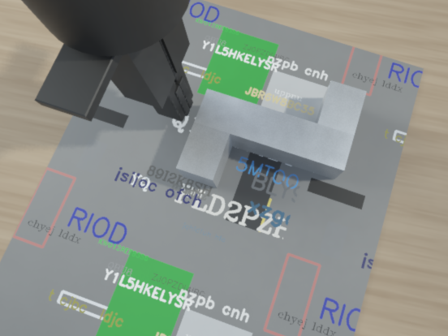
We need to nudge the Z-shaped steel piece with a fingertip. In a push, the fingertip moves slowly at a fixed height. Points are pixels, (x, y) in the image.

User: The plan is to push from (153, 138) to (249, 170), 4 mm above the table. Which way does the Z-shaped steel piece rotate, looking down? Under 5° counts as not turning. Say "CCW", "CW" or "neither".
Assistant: CCW

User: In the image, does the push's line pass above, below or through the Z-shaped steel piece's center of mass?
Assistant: Below it
